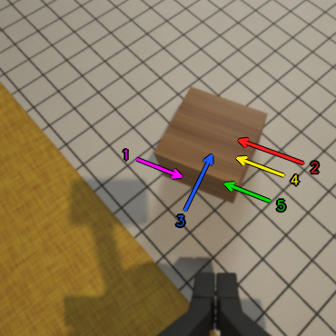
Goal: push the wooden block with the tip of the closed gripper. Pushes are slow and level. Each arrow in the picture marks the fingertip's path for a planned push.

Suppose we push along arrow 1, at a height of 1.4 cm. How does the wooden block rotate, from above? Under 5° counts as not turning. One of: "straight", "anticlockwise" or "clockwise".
anticlockwise

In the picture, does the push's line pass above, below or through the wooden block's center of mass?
Below it

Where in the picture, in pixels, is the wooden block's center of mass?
[212, 146]

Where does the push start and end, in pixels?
From [137, 159] to [180, 176]
